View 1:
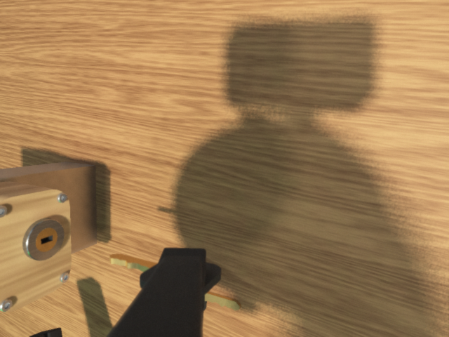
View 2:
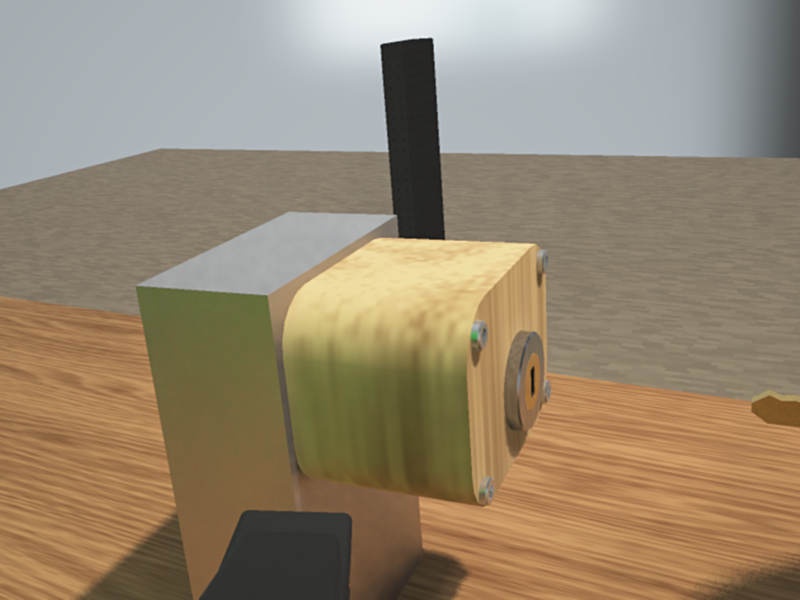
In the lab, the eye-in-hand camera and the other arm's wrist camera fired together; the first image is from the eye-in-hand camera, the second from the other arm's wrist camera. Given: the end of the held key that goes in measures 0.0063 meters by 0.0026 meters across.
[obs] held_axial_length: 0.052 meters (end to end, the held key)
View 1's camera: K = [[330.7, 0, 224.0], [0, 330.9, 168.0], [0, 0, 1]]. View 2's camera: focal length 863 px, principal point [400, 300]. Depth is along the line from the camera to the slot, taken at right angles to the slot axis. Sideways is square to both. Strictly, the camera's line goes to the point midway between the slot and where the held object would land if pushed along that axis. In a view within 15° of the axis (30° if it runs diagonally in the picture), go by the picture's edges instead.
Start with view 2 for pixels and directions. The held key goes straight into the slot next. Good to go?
Yes. It's lined up and straight, so push it straight in.
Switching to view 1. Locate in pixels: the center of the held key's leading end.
[110, 257]
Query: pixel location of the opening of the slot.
[46, 239]
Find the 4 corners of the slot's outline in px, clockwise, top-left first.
[40, 239], [52, 235], [52, 240], [40, 244]
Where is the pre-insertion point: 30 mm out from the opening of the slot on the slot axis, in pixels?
[89, 251]
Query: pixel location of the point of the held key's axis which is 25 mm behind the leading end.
[155, 269]
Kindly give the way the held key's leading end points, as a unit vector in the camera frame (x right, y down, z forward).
[-0.90, -0.09, 0.42]
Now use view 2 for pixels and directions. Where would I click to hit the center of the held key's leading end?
[751, 404]
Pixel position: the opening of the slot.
[532, 381]
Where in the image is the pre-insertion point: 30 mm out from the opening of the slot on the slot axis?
[679, 396]
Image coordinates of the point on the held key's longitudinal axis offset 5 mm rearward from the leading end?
[779, 407]
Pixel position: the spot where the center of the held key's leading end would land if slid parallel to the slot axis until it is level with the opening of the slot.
[532, 381]
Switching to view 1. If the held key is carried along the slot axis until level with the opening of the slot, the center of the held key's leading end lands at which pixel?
[46, 239]
